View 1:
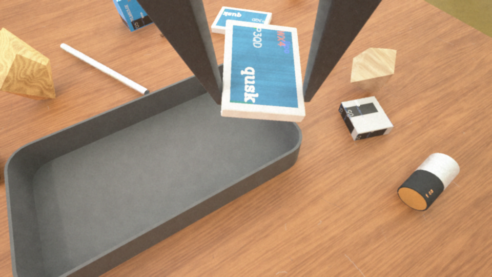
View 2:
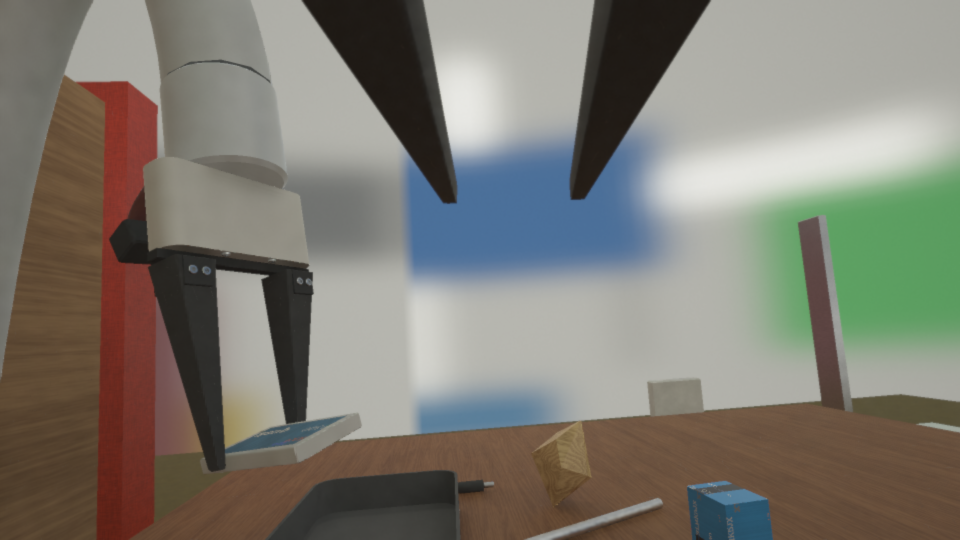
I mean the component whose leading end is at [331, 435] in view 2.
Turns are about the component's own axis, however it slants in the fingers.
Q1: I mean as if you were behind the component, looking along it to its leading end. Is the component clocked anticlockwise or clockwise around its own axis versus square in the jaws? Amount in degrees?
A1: 11.7 degrees clockwise

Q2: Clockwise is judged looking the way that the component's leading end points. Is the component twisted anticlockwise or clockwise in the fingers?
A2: Clockwise

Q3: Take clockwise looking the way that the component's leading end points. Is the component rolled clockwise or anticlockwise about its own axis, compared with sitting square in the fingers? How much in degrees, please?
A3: 11.7 degrees clockwise

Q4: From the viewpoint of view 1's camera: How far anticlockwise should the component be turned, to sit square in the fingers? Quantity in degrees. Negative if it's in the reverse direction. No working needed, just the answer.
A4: 11.7
